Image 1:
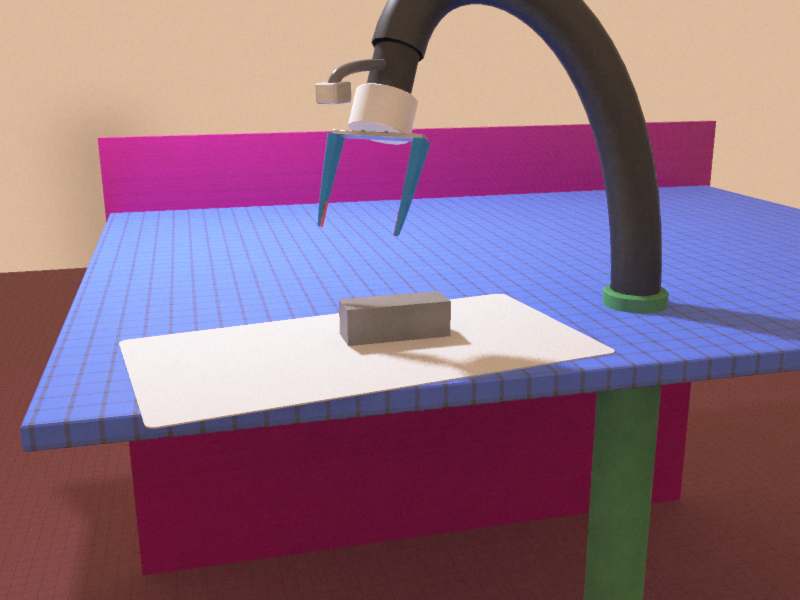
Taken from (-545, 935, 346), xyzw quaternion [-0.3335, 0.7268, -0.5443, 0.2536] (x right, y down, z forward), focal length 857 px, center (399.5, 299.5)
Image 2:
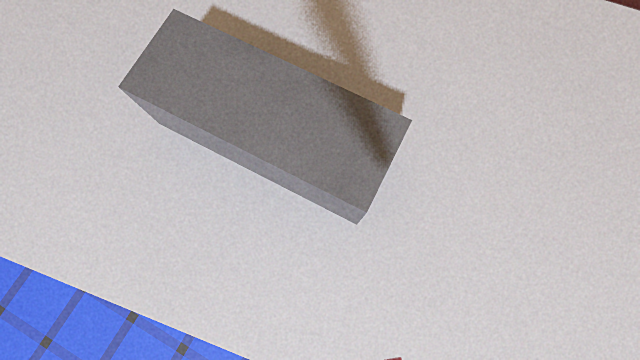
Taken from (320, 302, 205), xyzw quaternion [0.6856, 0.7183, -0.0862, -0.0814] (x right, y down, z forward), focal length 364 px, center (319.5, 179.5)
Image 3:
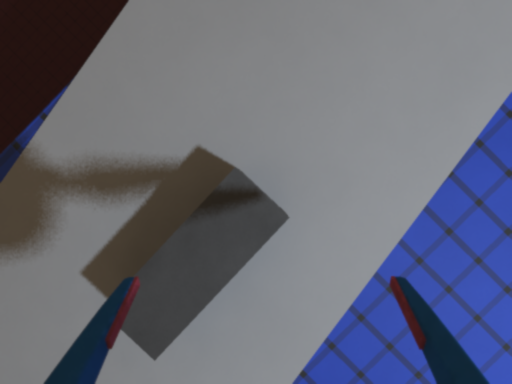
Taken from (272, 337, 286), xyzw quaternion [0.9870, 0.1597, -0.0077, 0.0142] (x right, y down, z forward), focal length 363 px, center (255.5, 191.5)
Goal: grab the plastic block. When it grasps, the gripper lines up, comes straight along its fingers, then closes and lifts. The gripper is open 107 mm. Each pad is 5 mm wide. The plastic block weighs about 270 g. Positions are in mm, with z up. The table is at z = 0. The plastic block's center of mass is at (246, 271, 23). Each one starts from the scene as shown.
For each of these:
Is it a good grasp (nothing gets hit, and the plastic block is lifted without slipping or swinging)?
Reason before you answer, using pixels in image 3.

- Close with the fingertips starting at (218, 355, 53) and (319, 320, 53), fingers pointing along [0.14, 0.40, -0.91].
Open fingertips: (192, 129) and (324, 230)
Their height above the table: 53 mm
Way in: clear.
Between the pads: nothing. They close 13 mm to the side of it.
Answer: No.

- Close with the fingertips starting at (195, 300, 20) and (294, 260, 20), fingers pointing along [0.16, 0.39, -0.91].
Open fingertips: (147, 197) and (258, 292)
Their height above the table: 20 mm
Way in: clear.
The fingers overlap it by 30 mm from their tips.
Width at the pads: 49 mm
Once gripped, the pads press on it head-on.
Weight: about 270 g
Center of mass: (200, 257)
The pads can hold that.
Answer: Yes.

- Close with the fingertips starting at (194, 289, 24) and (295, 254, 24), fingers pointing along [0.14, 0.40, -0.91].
Open fingertips: (140, 212) and (257, 302)
Their height above the table: 24 mm
Way in: clear.
The fingers overlap it by 26 mm from their tips.
Width at the pads: 50 mm
Once gripped, the pads press on it about 5° from head-on.
Weight: about 270 g
Center of mass: (200, 257)
The pads can hold that.
Answer: Yes.

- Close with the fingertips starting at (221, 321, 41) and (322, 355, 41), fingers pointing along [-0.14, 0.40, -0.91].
Open fingertips: (184, 182) and (342, 181)
Their height above the table: 41 mm
Way in: clear.
The fingers overlap it by 7 mm from their tips.
They meet a corner or a slope.
That's too steep for friction to hold.
Answer: No.

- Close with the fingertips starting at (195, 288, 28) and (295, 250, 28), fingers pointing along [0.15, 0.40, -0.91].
Open fingertips: (139, 214) and (255, 308)
Their height above the table: 28 mm
Way in: clear.
The fingers overlap it by 22 mm from their tips.
Width at the pads: 49 mm
Once gripped, the pads press on it head-on.
Weight: about 270 g
Center of mass: (200, 257)
The pads can hold that.
Answer: Yes.
